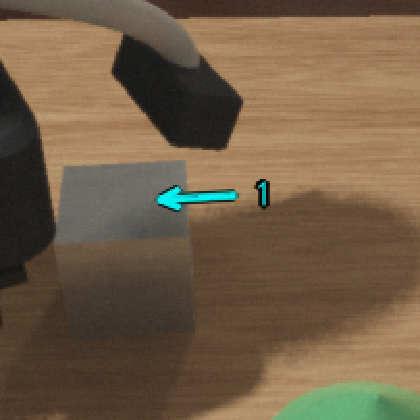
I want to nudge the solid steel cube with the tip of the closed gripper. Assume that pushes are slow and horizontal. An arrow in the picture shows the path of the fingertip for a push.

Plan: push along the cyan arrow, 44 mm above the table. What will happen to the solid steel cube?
It slides, and turns counterclockwise by about 15° (seen from above).
